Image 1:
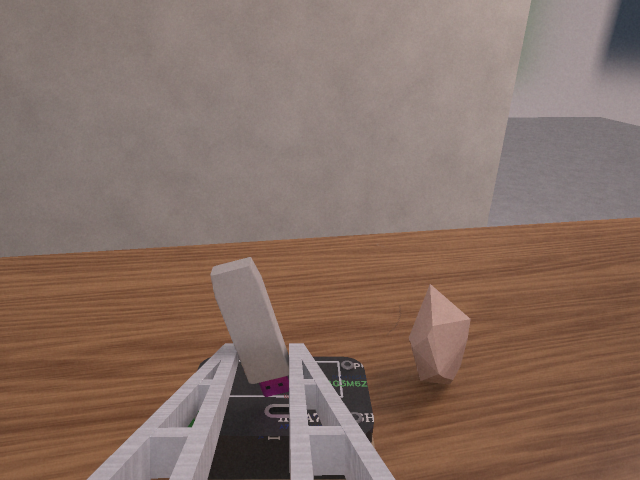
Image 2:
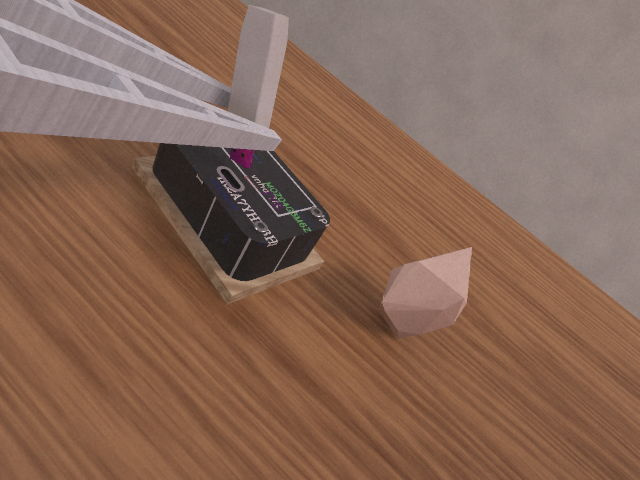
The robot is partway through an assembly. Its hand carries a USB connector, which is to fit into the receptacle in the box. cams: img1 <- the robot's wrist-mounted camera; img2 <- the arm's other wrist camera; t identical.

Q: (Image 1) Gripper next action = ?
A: Swing the USB connector's upper end 17° to the right, pivoting on its tip. Shift the USB connector 2 mm to the right and 3 mm nearer to the camera. Then slide it straight in.
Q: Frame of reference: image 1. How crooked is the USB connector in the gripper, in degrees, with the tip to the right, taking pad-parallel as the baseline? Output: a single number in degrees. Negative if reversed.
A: 17
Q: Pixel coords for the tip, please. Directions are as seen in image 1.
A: (277, 392)
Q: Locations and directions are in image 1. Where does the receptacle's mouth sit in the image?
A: (284, 410)
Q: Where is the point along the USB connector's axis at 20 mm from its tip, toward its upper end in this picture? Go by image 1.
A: (256, 335)
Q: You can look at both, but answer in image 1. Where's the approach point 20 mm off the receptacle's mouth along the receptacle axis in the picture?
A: (284, 353)
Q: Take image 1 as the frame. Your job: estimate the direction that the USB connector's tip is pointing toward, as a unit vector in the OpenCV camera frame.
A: [0.25, 0.89, 0.38]
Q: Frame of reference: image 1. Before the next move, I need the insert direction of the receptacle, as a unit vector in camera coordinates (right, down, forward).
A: [-0.04, 0.92, 0.40]
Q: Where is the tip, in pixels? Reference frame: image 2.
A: (239, 162)
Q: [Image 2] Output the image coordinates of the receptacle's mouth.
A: (230, 178)
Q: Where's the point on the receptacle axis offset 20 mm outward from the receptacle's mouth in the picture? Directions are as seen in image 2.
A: (254, 123)
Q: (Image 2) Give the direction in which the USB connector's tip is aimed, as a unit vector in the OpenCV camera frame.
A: [-0.25, 0.85, 0.46]
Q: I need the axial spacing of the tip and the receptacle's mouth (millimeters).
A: 4
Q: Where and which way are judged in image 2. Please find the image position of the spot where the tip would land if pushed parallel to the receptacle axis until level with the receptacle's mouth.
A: (235, 173)
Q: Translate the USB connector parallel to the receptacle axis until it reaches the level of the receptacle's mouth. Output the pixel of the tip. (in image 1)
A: (277, 402)
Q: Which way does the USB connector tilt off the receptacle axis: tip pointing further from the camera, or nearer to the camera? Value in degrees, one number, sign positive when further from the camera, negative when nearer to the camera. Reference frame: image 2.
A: -12
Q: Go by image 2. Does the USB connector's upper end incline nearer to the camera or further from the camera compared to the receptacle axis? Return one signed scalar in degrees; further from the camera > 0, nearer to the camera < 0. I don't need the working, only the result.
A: 12
